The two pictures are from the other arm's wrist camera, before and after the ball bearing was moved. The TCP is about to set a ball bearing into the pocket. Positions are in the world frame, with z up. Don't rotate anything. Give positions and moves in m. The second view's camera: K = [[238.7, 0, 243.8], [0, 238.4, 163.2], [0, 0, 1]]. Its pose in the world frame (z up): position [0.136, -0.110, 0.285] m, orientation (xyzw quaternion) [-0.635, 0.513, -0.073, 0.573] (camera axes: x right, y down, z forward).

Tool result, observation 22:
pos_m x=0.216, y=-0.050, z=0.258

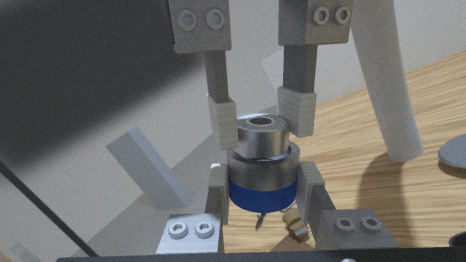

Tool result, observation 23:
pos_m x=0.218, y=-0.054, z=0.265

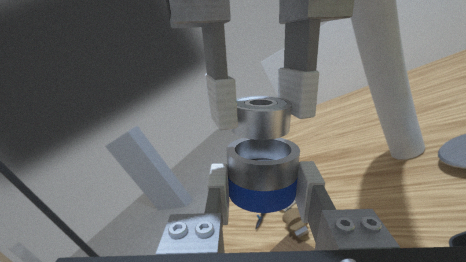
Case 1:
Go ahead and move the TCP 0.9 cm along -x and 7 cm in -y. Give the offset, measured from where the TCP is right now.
x=-0.009, y=-0.070, z=0.000
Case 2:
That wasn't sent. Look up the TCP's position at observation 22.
x=0.216, y=-0.050, z=0.258
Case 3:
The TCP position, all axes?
x=0.218, y=-0.054, z=0.265
